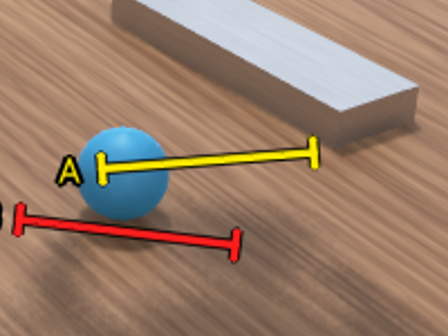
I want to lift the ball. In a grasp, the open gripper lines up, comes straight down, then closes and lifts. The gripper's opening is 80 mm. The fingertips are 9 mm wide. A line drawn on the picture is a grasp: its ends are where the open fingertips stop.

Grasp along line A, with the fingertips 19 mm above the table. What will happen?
A finger hits the ball on the way in.
